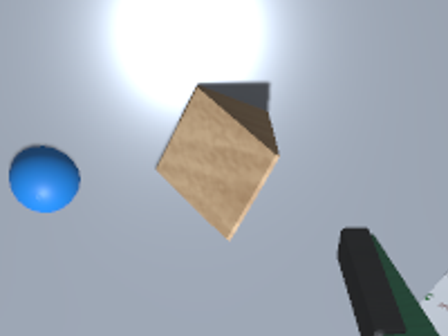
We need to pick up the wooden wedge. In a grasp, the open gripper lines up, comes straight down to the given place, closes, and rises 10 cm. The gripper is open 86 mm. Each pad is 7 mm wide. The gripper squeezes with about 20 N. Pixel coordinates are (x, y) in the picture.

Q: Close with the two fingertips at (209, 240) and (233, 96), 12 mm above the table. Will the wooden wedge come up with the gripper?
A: Yes.
